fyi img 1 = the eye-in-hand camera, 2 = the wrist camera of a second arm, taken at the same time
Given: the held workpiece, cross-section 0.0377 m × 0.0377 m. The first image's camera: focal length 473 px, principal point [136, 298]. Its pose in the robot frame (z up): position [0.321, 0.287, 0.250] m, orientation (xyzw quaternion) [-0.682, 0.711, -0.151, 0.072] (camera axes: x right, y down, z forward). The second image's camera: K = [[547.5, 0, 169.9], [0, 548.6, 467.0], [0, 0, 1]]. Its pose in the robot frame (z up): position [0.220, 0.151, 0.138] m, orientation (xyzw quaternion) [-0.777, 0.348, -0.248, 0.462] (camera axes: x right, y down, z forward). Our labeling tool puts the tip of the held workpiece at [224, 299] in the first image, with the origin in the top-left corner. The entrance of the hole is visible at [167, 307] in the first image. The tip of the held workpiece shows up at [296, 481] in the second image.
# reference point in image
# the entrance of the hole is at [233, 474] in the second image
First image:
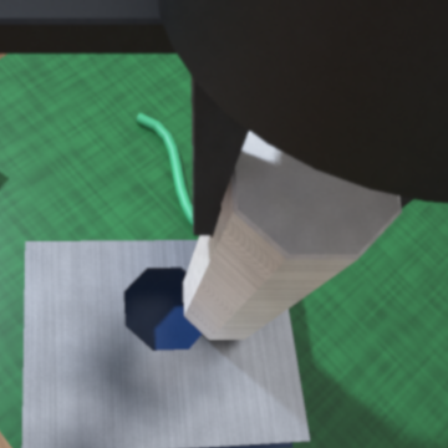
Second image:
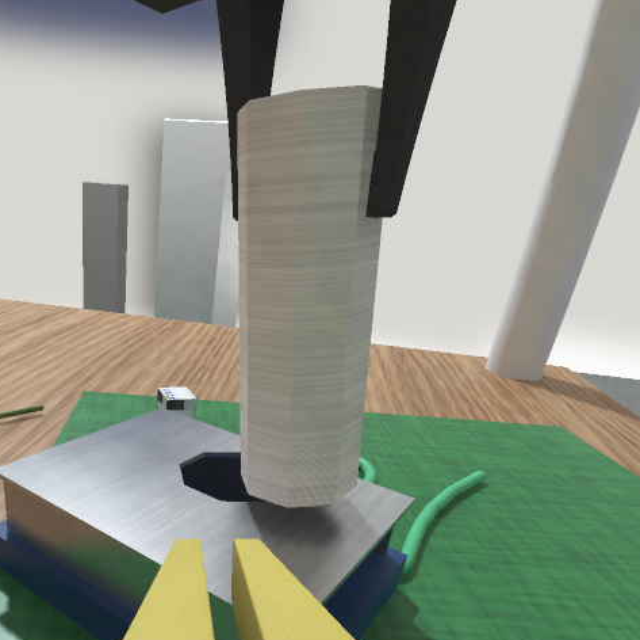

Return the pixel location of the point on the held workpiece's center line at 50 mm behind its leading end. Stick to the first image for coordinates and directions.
[249, 266]

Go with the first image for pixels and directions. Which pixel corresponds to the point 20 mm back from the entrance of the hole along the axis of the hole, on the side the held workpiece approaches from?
[175, 293]

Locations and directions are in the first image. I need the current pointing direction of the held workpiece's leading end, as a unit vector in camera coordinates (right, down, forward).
[0.00, 0.24, 0.97]

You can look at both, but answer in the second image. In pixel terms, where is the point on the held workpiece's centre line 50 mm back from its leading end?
[302, 341]

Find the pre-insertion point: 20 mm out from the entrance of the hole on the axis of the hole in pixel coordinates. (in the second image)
[239, 426]

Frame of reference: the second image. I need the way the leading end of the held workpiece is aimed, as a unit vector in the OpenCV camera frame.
[0.06, 0.90, 0.44]

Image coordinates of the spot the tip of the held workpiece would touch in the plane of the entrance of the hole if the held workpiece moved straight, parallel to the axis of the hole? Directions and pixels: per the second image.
[293, 497]

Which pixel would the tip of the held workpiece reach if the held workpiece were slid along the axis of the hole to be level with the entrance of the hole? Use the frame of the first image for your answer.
[220, 304]

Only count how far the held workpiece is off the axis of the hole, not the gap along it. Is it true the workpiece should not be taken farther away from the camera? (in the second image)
No

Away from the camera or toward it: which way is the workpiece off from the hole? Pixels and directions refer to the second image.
toward

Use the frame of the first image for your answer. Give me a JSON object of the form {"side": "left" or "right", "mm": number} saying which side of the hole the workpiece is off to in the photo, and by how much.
{"side": "right", "mm": 25.4}

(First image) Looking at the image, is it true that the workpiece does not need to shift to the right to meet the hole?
Yes
